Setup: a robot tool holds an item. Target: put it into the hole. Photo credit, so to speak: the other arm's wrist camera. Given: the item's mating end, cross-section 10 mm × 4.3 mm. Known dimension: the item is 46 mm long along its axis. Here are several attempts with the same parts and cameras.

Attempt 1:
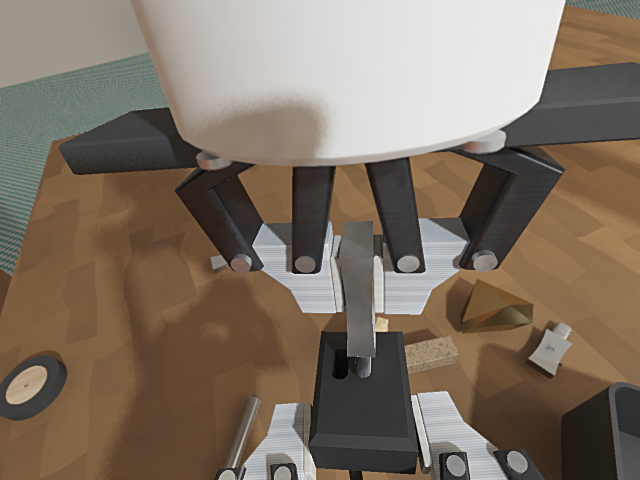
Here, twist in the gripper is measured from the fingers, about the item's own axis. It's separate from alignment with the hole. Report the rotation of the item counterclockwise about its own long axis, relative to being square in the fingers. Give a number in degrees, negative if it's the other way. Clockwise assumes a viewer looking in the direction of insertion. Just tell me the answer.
0
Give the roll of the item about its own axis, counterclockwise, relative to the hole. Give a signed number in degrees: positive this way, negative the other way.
-1
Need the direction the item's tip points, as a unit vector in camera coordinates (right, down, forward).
[0.10, 0.86, 0.50]

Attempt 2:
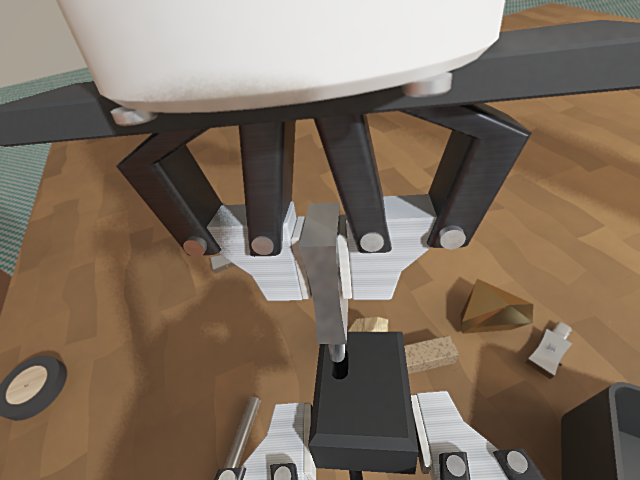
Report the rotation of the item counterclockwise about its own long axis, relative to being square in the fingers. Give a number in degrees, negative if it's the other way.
0
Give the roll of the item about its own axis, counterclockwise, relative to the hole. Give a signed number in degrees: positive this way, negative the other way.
0
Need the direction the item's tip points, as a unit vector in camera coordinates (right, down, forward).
[0.11, 0.81, 0.58]

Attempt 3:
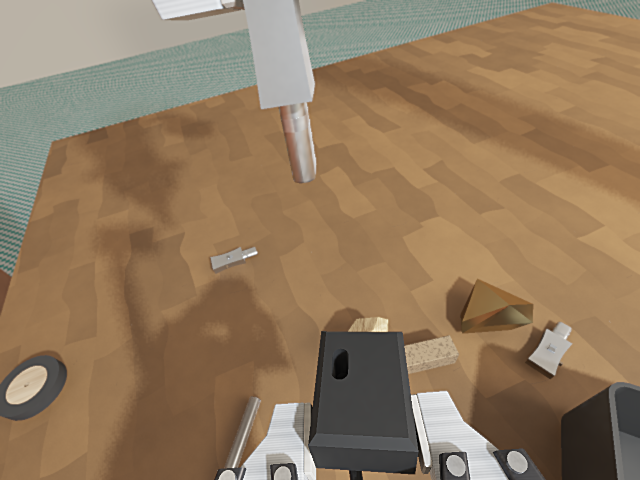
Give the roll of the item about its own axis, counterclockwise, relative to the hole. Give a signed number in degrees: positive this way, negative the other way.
5
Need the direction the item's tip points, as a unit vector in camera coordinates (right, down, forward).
[0.14, 0.83, 0.54]

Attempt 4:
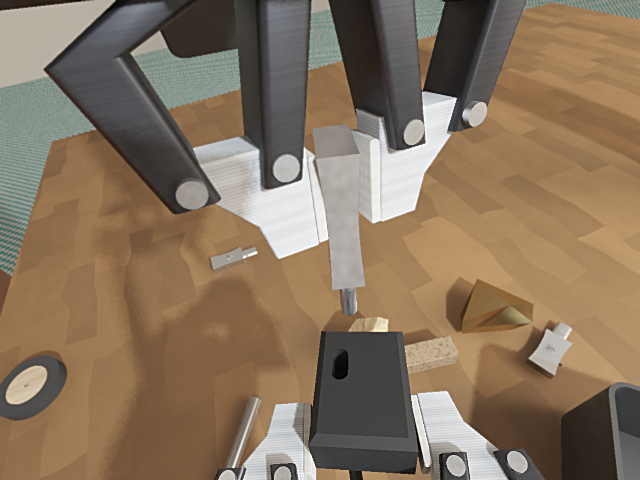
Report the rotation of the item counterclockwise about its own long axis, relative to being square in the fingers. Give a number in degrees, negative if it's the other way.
-22
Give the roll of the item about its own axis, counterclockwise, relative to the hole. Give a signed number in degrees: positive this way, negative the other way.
8
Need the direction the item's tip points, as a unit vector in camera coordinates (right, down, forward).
[0.11, 0.80, 0.58]

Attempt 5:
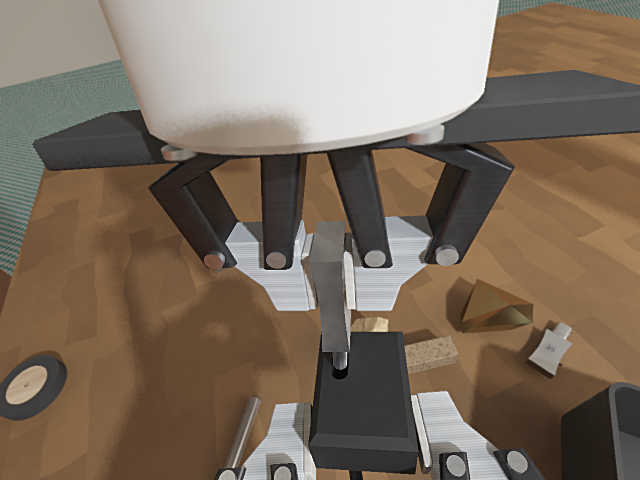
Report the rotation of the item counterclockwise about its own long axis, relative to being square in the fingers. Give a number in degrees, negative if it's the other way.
0
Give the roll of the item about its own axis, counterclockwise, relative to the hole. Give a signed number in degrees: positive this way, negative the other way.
0
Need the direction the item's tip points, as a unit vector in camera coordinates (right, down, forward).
[0.10, 0.83, 0.55]

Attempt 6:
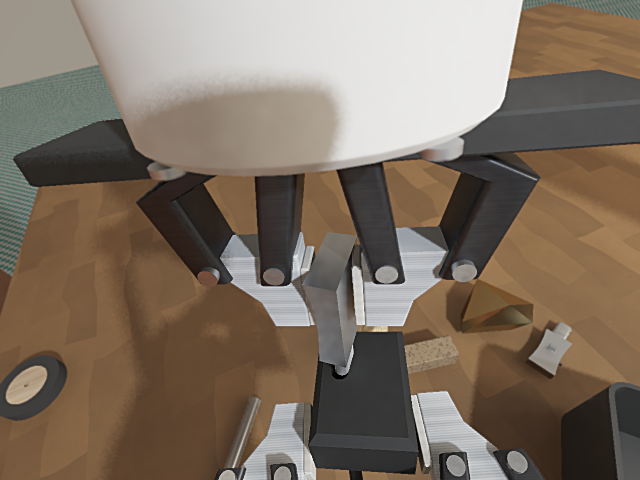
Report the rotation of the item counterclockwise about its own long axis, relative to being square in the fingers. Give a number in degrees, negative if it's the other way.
-14
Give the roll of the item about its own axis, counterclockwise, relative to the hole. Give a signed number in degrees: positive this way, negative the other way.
-14
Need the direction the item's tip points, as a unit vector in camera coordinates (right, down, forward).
[0.12, 0.75, 0.65]
